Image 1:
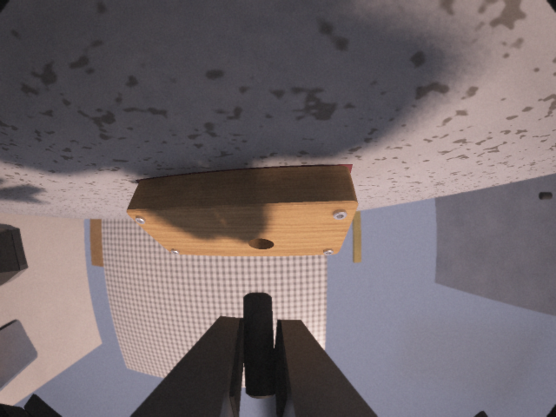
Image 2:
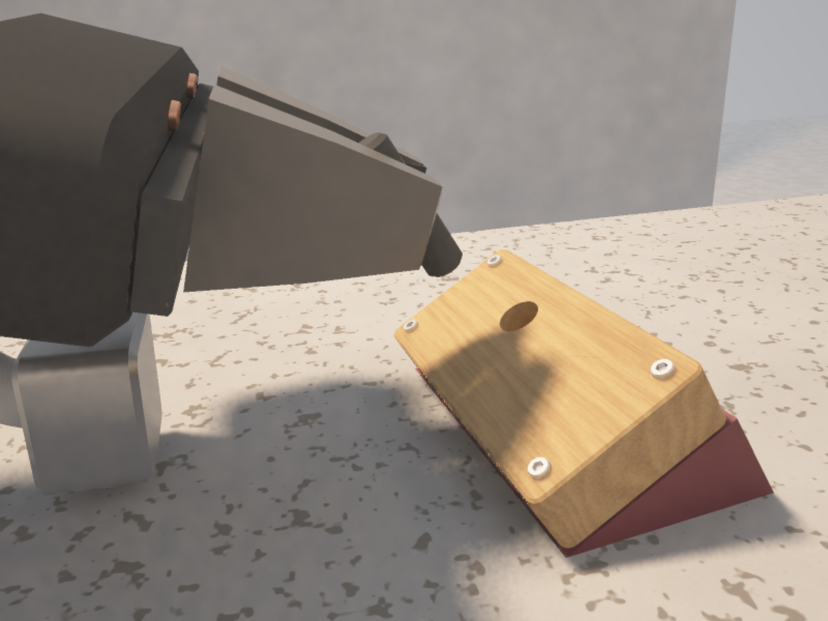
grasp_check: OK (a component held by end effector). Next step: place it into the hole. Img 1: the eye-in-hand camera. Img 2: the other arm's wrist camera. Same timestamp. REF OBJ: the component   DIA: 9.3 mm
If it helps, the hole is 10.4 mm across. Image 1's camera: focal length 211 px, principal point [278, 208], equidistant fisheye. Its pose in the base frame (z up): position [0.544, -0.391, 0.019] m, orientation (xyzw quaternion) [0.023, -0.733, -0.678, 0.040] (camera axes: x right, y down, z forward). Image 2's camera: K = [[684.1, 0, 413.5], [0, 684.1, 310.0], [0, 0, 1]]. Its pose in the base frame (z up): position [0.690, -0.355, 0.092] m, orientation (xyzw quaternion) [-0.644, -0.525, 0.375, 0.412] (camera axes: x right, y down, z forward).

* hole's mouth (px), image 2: [518, 316]
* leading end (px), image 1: [257, 294]
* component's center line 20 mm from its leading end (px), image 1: [259, 354]
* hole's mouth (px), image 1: [261, 244]
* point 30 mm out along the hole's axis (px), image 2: [458, 220]
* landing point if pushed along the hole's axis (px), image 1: [260, 235]

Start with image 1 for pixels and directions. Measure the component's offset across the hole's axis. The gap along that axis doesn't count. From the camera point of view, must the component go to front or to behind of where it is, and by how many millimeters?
To behind, 7.8 mm

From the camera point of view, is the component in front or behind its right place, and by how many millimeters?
In front, 7.8 mm
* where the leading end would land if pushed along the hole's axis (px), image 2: [491, 334]
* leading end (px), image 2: [447, 267]
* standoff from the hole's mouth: 21.8 mm
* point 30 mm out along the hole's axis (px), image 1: [257, 320]
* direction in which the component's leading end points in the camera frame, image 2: [0.53, 0.74, 0.42]

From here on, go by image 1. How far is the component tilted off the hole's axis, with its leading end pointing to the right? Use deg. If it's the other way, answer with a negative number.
-4

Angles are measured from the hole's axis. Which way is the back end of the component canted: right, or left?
It's canted right.
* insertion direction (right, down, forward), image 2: [0.52, 0.71, 0.47]
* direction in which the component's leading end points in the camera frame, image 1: [-0.05, -0.83, 0.56]

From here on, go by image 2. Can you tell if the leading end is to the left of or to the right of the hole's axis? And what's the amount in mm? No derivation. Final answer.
left, 7.8 mm

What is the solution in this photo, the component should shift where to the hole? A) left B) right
B
